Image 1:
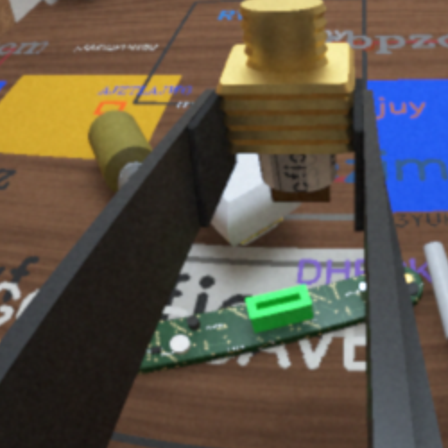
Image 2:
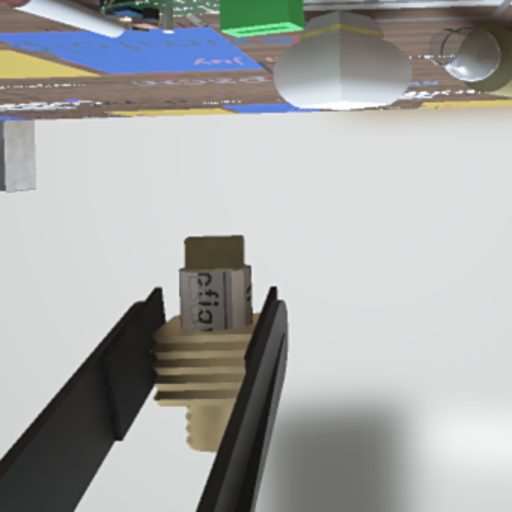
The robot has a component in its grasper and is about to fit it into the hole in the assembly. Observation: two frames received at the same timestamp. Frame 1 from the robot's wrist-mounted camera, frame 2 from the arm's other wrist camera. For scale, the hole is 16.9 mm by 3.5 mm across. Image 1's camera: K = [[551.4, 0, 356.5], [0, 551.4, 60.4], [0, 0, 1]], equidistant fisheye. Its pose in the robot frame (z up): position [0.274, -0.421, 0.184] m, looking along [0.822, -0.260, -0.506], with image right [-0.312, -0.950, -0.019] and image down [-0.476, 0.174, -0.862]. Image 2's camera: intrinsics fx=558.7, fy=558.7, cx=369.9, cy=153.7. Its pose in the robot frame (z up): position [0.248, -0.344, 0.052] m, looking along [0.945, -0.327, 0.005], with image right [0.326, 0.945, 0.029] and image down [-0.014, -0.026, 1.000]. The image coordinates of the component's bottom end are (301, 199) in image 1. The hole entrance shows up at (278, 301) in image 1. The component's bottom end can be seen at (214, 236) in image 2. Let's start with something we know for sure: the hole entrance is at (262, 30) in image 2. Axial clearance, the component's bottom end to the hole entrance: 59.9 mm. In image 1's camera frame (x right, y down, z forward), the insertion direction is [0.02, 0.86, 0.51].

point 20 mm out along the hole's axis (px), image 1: (271, 268)
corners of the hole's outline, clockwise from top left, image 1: (254, 302), (299, 292), (301, 299), (256, 310)
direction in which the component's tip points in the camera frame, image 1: [0.02, 0.86, 0.51]
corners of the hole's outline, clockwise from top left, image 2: (234, 31), (284, 25), (290, 28), (240, 33)
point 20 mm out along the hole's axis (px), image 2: (264, 97)
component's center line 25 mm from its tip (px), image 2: (216, 323)
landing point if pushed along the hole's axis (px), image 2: (207, 26)
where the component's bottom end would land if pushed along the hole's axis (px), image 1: (316, 315)

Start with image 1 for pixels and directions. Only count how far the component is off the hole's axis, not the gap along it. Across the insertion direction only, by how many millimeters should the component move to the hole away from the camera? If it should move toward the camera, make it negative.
+9 mm

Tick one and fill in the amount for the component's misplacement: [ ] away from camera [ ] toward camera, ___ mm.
Toward camera, 9 mm

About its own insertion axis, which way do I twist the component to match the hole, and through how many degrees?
Counterclockwise, through 19 degrees.

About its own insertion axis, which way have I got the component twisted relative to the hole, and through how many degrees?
Clockwise, through 19 degrees.

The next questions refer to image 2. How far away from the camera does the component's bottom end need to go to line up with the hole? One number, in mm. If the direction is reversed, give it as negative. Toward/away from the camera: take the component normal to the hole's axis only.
3
